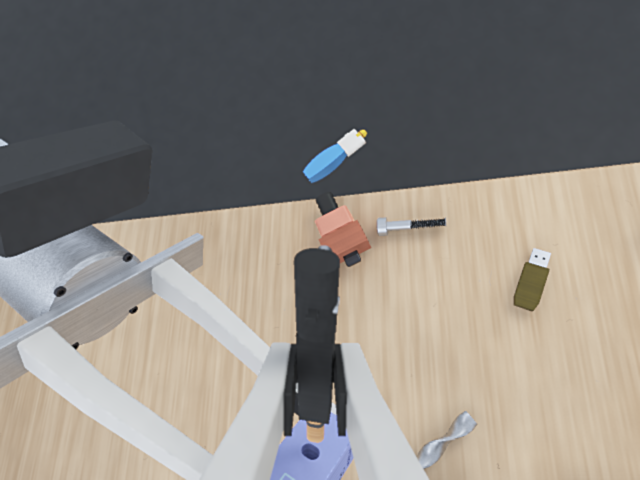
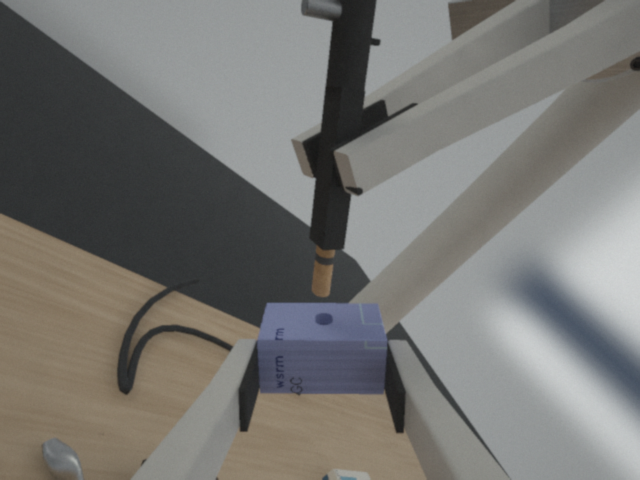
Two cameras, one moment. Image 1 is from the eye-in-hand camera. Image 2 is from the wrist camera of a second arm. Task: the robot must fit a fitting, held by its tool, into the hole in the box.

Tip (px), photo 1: (315, 436)
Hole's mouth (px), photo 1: (310, 451)
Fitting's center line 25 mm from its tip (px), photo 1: (315, 397)
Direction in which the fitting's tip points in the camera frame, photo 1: [-0.01, 0.80, 0.61]
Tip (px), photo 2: (320, 292)
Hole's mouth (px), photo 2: (323, 318)
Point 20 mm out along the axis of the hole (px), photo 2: (324, 259)
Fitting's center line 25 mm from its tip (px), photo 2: (329, 213)
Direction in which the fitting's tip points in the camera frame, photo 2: [-0.11, 0.94, 0.32]
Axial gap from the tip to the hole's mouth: 8.7 mm
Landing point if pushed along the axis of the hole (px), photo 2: (320, 317)
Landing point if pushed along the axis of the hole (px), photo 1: (314, 450)

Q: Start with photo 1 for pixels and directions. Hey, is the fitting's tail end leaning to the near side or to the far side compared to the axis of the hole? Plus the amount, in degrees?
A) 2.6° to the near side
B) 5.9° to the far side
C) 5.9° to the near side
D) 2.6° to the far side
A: C

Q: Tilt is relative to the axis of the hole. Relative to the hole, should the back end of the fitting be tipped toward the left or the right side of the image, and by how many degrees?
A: Toward the right side, 1.8 degrees

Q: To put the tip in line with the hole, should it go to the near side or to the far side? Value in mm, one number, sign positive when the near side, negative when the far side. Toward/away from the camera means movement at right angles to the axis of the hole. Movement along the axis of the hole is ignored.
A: 0.5

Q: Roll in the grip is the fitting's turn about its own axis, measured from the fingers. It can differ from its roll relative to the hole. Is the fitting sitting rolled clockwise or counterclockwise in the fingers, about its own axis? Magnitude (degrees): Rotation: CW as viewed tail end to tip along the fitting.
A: 9.7° clockwise

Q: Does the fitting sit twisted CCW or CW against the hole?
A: It sits twisted 23.9° CCW.

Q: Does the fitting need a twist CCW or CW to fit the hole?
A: It needs a 23.9° twist CW.
